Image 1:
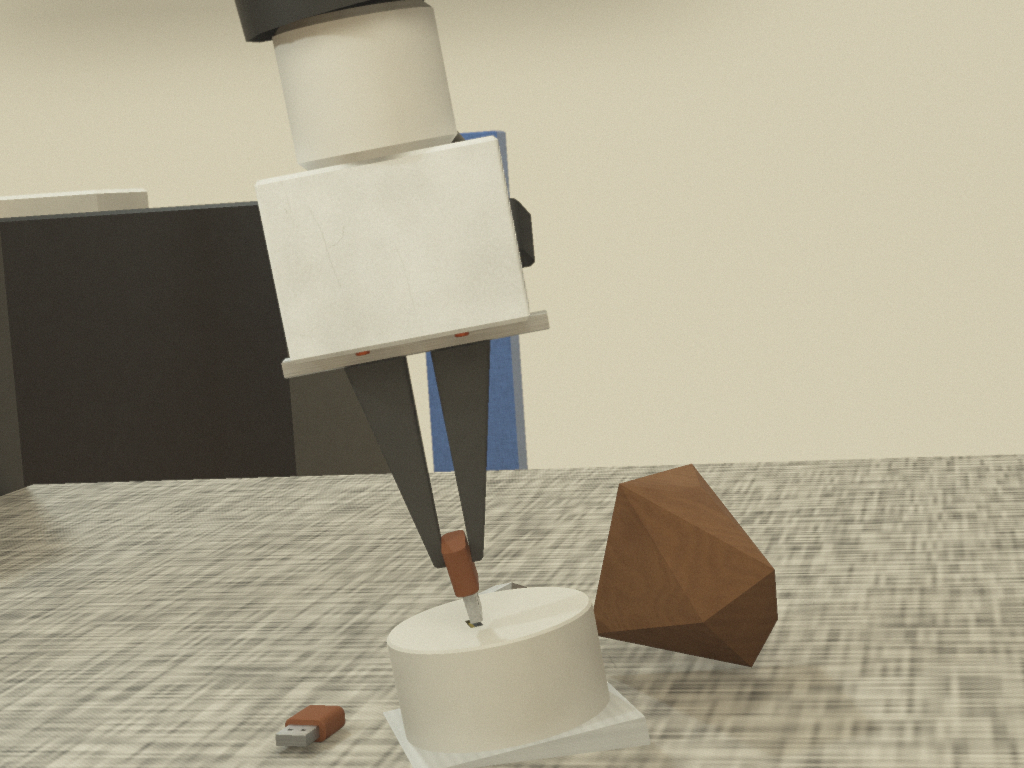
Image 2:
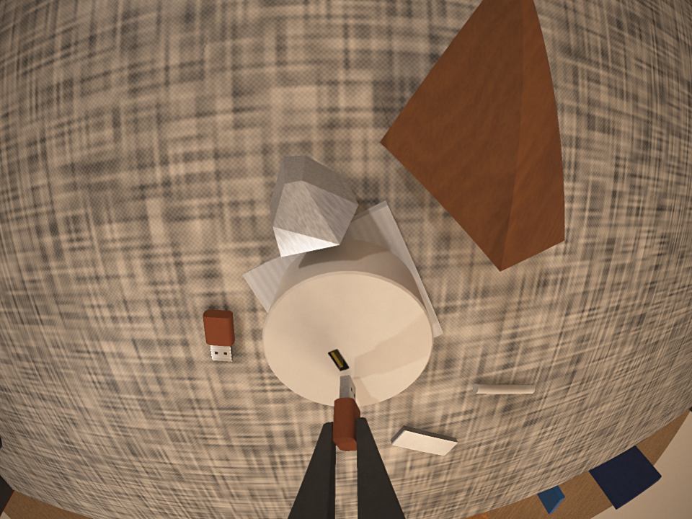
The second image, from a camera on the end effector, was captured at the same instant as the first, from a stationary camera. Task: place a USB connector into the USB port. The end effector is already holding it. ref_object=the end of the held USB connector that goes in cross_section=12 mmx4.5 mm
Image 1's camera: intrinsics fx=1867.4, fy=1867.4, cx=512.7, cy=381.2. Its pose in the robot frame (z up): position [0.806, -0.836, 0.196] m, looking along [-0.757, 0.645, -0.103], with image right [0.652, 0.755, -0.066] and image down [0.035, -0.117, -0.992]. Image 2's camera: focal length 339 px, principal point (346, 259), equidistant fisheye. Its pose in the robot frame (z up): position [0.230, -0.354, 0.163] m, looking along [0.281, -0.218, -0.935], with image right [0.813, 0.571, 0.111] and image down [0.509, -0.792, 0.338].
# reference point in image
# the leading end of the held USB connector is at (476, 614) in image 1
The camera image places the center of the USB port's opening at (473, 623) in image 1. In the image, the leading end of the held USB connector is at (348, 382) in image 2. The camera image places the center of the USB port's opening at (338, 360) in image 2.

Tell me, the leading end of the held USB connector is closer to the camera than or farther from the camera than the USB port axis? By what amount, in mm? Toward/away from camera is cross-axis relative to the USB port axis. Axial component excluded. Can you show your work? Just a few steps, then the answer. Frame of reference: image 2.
Image 2: tip at (348, 382), USB port at (338, 360)
Image 1: tip at (476, 614), USB port at (473, 623)
Let g be the gap along the axis, d the offset away from image 2's camera, and s the offset to the right in image 2
s ≈ 4.3 mm
In image 2 it looks 9.8 mm out along the axis: 0.64 g + 0.76 d - 0.02 s = 9.8
In image 1 it looks 2.8 mm out along the axis: 0.97 g - 0.23 d - 0.08 s = 2.8
Solving: g = 5.3 mm, d = 8.6 mm
Final answer: Farther, 8.6 mm
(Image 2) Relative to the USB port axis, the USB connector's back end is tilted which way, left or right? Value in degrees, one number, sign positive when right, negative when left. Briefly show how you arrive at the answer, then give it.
Tip at (348, 382)
30 mm back along its center line: (346, 444)
If it were straight, that would be at (348, 434)
The difference has a component of 1.4 px left
At about 2.58 px/mm, that's 1.4 / 2.58 = 0.5 mm
Its back end leans asin(0.5 / 30) = 1° that way, so its tip points right
Final answer: -1
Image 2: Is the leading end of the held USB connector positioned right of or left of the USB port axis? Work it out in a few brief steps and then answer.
Tip at (348, 382), USB port at (338, 360)
Gap along the axis ≈ 5.3 mm
Pushed straight in, it lands at (348, 374)
Its miss has a component of 9.5 px right
Scale that way ≈ 2.22 px/mm
Offset = 9.5 / 2.22 = 4.3 mm
Final answer: Right
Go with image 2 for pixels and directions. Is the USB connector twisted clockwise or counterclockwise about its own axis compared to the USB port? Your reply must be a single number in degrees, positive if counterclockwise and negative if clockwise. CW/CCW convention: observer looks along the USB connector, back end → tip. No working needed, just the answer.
-13
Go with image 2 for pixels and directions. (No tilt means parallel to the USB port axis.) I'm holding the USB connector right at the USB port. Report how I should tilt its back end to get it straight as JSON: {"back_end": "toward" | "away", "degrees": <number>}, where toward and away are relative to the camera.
{"back_end": "toward", "degrees": 15}
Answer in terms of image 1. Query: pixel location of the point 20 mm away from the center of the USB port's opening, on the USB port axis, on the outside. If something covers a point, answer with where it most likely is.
(463, 569)
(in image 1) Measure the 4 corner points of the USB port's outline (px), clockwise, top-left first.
(464, 621), (477, 618), (483, 625), (470, 628)
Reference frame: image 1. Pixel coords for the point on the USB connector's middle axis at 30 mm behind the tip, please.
(453, 542)
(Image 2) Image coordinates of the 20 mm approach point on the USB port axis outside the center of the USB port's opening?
(337, 392)
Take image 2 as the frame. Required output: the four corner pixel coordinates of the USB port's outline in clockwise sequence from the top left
(327, 352), (337, 348), (349, 367), (340, 371)
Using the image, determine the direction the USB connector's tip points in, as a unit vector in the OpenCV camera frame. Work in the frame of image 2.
[0.02, -0.62, 0.78]
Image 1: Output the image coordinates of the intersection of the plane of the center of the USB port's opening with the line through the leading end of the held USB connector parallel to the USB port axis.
(479, 628)
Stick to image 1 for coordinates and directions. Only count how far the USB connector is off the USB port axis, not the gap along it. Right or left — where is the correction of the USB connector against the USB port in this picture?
Left
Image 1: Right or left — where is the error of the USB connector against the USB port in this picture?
Right
